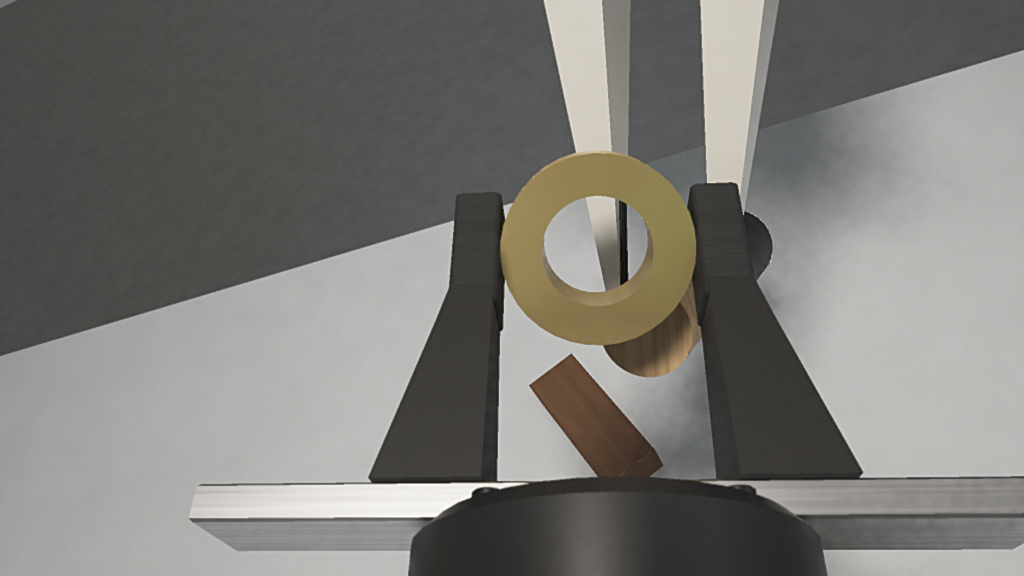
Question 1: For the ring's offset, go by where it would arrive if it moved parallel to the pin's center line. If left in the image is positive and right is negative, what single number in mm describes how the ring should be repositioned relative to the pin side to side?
-9.0 mm
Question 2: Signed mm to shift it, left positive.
-9.0 mm
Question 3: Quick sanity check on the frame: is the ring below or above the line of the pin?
Above
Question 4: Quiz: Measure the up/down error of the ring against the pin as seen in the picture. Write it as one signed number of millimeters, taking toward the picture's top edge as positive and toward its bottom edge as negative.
+20.1 mm
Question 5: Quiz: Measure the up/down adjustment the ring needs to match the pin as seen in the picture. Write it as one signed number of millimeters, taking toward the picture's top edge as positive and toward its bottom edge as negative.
-20.1 mm
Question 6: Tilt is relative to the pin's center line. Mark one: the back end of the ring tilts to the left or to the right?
right
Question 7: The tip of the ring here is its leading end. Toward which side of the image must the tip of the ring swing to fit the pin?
Right
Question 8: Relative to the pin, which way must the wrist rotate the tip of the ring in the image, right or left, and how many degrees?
Right, 21 degrees
